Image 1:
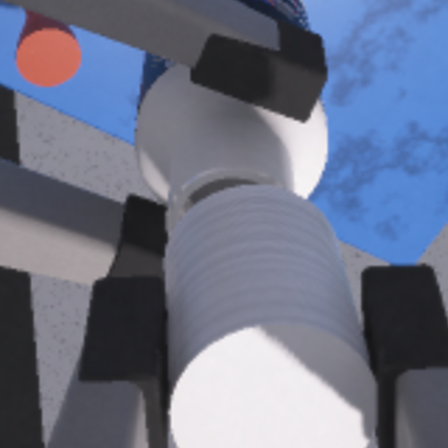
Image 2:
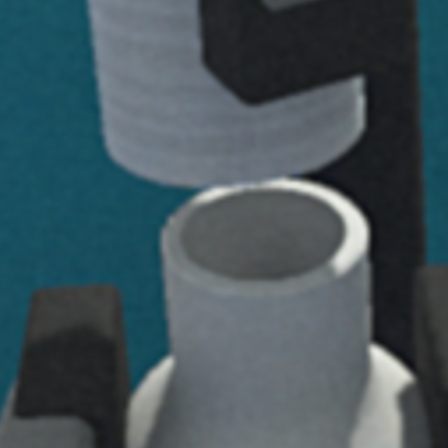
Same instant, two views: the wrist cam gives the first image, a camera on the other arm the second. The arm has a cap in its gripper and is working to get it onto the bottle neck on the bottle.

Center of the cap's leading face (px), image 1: (251, 259)
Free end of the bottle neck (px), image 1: (232, 225)
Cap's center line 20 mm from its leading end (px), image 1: (265, 351)
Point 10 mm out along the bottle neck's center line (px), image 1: (233, 264)
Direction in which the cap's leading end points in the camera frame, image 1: [-0.05, -0.33, 0.94]
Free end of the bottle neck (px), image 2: (263, 231)
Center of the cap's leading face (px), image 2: (234, 127)
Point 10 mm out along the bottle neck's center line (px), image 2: (257, 142)
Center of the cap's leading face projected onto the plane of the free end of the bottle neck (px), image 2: (241, 222)
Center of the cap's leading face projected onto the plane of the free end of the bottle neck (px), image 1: (249, 218)
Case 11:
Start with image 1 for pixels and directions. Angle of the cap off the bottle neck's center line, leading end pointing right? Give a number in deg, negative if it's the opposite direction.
-4
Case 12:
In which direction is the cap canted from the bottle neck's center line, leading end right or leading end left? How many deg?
4 degrees left
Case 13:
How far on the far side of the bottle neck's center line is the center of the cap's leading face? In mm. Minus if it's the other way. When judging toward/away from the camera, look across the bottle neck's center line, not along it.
-1.2
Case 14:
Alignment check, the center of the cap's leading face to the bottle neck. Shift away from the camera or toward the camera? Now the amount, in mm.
1.2 mm away
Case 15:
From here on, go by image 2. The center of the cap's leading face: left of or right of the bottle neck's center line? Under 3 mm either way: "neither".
neither
